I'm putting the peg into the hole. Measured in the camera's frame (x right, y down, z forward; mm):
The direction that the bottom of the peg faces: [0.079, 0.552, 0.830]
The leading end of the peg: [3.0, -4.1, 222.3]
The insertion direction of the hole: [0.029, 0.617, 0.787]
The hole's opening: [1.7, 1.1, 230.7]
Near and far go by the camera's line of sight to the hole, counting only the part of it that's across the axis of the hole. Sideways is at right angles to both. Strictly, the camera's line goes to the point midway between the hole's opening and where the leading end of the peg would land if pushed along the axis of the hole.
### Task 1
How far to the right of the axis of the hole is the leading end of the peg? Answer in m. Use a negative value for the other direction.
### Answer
0.0016
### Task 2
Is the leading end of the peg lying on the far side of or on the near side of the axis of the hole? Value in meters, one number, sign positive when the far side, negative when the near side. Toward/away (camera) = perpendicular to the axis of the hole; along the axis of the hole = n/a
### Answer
-0.0012
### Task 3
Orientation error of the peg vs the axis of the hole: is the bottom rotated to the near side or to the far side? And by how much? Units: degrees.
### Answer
far side, 4°
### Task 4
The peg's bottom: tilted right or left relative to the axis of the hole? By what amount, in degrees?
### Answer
right, 3°
